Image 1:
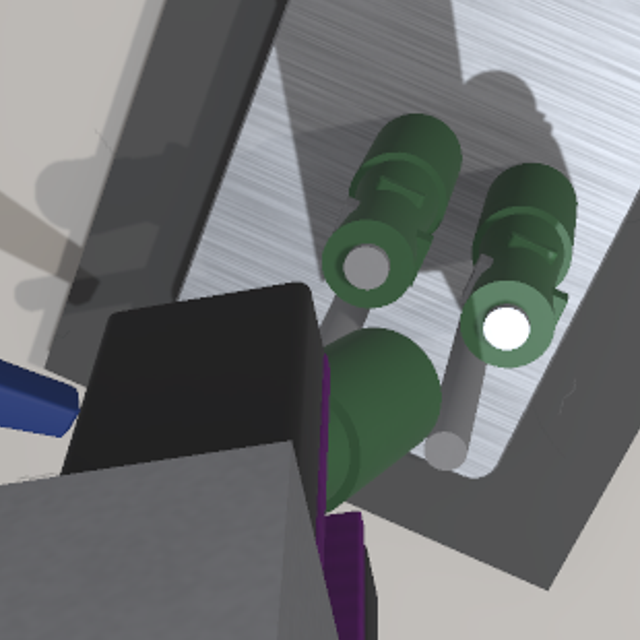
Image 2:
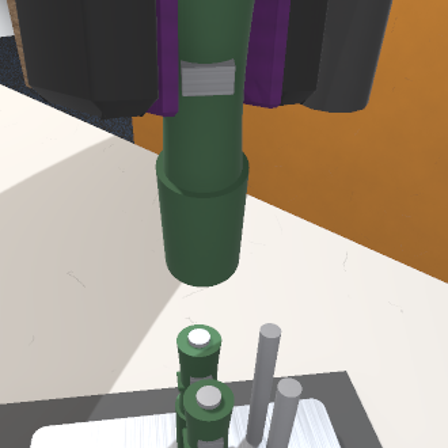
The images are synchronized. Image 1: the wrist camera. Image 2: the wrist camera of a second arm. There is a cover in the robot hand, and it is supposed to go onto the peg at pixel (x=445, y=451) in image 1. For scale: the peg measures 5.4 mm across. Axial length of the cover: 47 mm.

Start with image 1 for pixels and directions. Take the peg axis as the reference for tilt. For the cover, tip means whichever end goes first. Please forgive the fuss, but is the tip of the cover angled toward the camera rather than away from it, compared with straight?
No
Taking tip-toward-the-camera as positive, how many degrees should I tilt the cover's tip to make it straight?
4.9 degrees
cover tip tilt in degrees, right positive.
15.3
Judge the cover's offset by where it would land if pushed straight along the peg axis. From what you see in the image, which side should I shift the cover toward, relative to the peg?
The right
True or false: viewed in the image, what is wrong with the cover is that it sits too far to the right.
False
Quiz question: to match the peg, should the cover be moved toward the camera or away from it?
Away from it
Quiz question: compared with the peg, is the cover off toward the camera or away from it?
Toward it
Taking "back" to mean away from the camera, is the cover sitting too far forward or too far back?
too far forward
